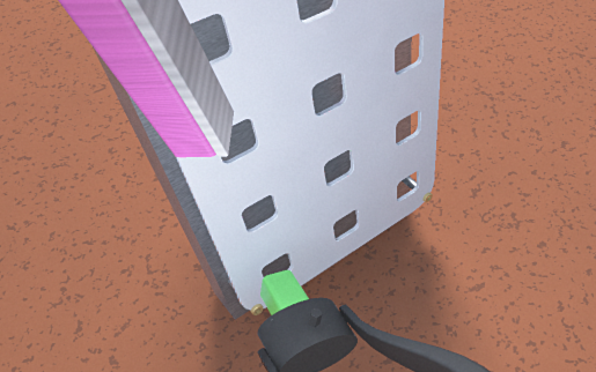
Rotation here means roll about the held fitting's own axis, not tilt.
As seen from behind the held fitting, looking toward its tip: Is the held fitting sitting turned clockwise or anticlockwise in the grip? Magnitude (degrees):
Clockwise, 18 deg
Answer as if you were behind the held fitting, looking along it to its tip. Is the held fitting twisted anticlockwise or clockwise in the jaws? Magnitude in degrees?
Clockwise, 18 deg
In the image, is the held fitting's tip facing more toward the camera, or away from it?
Away
